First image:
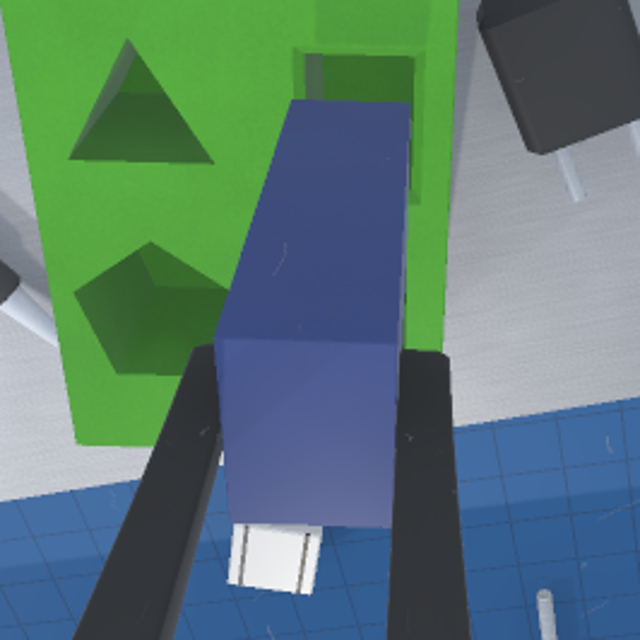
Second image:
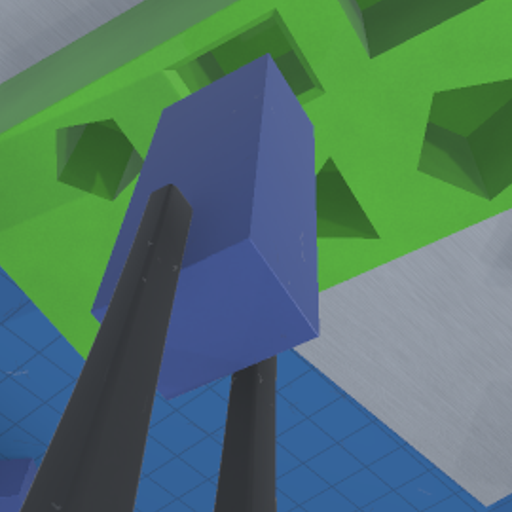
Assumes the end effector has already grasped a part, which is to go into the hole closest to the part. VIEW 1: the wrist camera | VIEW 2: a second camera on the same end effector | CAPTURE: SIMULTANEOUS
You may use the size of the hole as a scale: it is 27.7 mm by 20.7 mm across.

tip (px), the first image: (351,173)
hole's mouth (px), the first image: (358,128)
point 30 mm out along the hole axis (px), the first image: (347,199)
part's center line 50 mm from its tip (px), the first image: (324,338)
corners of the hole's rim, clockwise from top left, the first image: (302,56), (414,60), (411,195), (306,192)
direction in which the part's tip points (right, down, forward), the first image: [0.02, -0.49, 0.87]
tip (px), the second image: (238,117)
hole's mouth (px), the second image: (244,81)
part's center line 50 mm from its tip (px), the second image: (218,246)
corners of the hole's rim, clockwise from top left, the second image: (173,72), (272,18), (315,90), (219,139)
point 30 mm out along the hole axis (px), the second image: (235,137)
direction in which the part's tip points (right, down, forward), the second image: [0.02, -0.49, 0.87]
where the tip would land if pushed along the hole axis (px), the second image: (244,81)
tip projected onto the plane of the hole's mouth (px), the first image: (358,128)

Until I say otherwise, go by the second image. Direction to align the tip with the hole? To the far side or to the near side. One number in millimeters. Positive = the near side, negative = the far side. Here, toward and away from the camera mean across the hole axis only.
0.1
